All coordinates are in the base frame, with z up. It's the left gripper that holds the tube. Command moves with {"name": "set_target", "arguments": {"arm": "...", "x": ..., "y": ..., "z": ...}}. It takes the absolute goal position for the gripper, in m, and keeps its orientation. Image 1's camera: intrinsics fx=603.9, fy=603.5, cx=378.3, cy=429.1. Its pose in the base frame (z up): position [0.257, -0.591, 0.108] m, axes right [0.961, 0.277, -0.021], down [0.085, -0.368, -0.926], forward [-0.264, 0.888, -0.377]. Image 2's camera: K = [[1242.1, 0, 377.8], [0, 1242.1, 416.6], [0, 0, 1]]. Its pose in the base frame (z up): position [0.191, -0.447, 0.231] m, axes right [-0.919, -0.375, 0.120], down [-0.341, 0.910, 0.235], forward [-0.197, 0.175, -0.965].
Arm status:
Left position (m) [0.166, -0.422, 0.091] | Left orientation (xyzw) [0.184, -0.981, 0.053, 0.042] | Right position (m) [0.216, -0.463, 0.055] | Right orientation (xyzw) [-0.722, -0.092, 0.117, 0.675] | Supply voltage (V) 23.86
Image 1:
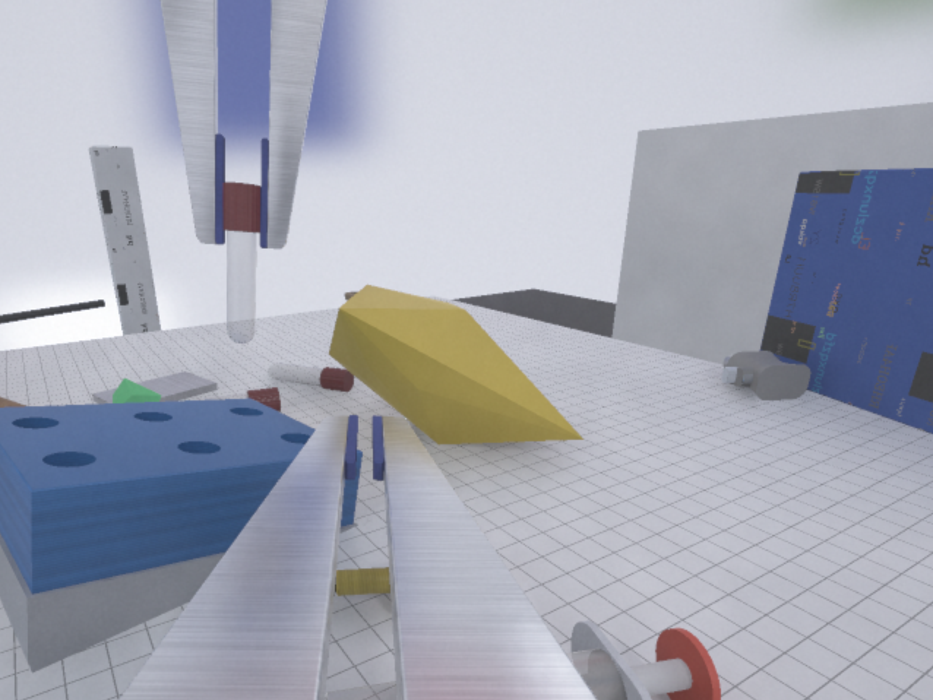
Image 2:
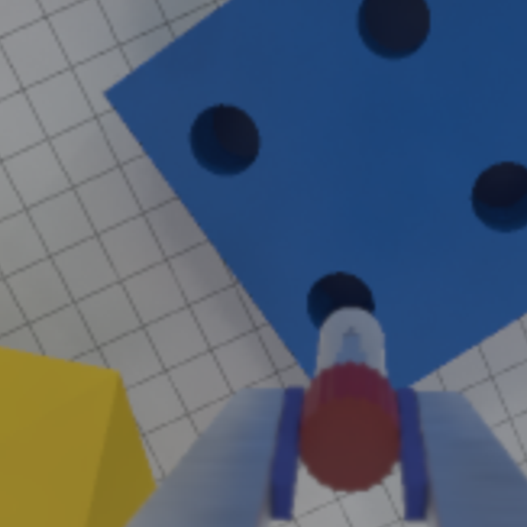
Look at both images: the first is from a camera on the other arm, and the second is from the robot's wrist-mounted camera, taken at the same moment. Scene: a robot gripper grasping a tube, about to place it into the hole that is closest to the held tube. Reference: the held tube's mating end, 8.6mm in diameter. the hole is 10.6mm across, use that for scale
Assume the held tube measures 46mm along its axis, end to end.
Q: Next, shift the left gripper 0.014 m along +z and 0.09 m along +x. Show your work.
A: Now at [0.166, -0.422, 0.091]
Move by [0.090, 0.000, 0.014]
x: 0.166 + 0.090 = 0.256
y: -0.422 + 0.000 = -0.422
z: 0.091 + 0.014 = 0.105
Answer: {"name": "set_target", "arguments": {"arm": "left", "x": 0.256, "y": -0.422, "z": 0.105}}
